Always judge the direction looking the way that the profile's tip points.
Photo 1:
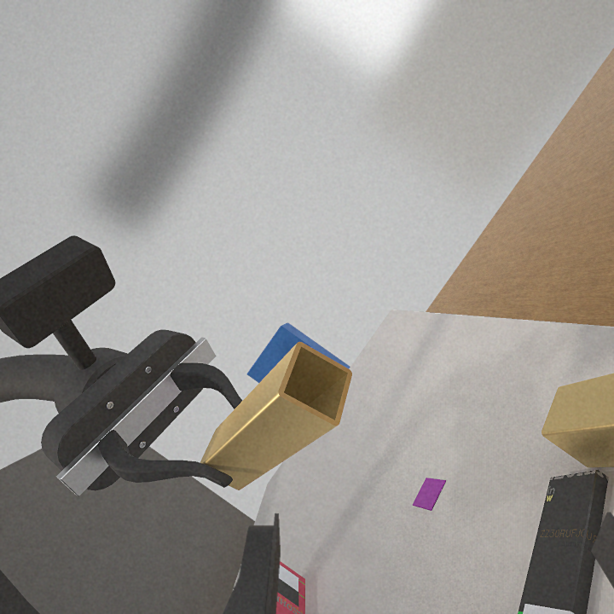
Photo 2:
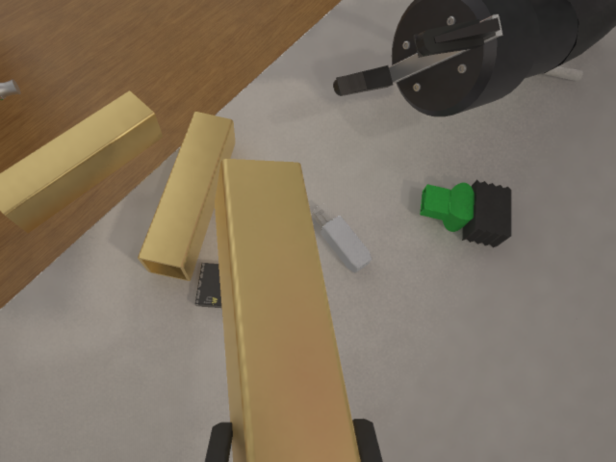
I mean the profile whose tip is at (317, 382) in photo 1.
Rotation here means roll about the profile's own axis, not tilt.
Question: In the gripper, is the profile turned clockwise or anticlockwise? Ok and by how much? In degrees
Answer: Clockwise, 15°
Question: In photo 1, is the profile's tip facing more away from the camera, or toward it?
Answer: Toward
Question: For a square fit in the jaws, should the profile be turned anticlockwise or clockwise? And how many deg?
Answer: Anticlockwise, 15°
